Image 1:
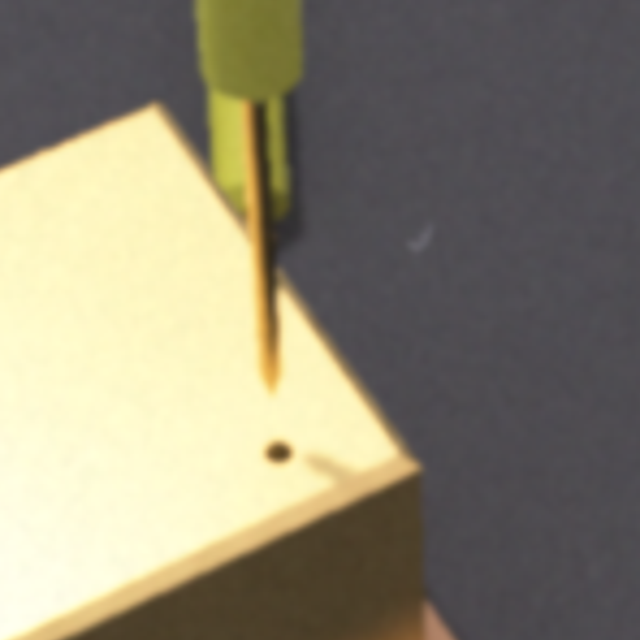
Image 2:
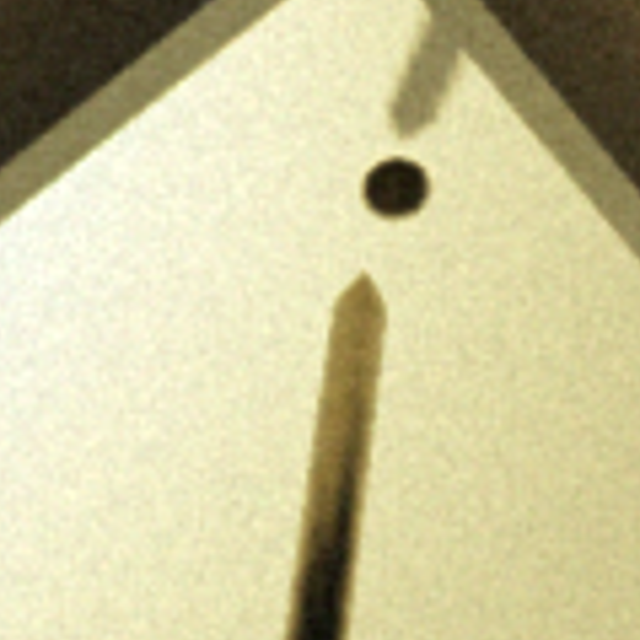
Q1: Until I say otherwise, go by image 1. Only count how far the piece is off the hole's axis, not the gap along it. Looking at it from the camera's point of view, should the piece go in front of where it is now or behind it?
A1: front

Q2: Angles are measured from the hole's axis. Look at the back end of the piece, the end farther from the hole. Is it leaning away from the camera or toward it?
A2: Away

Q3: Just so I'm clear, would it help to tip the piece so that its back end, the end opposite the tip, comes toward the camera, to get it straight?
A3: Yes
